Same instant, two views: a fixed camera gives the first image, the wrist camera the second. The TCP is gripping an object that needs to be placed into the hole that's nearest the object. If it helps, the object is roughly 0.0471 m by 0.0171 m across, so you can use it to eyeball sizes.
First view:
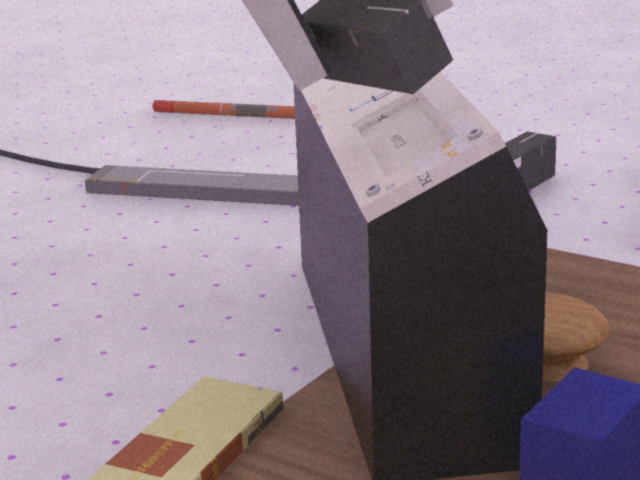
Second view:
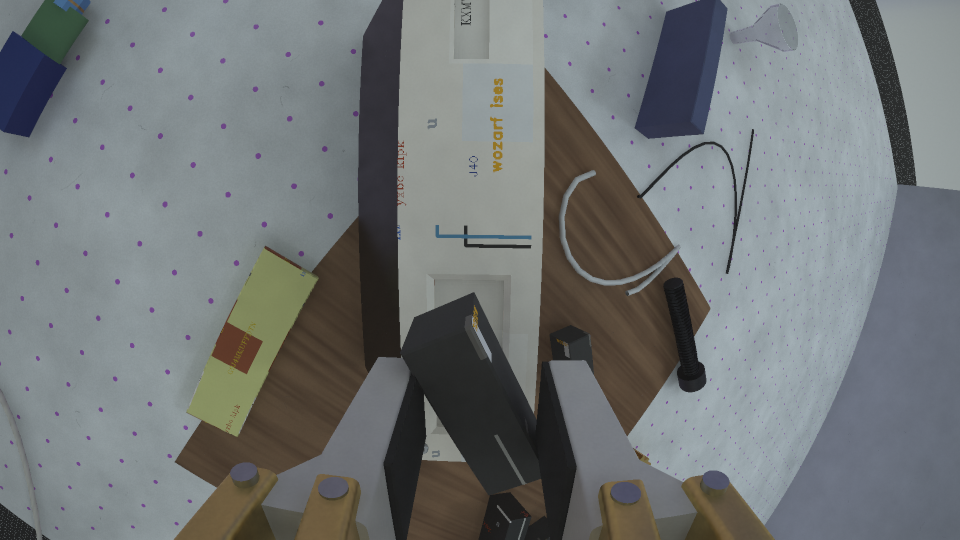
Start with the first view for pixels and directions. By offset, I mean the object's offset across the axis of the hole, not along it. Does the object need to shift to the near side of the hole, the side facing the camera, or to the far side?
near
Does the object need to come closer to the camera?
Yes.
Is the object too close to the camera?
No.
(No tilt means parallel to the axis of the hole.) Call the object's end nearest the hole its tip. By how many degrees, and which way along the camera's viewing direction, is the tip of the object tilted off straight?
6° away from the camera
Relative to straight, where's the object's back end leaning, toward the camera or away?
It's leaning toward the camera.
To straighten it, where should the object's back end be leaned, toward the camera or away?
It should be leaned away from the camera.
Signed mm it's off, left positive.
-4.4 mm
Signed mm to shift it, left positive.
4.4 mm
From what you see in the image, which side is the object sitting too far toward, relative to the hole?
The right
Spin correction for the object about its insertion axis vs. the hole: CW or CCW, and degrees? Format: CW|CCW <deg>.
CW 25
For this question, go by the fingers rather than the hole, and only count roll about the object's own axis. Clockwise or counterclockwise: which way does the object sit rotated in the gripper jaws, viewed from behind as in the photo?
Counterclockwise
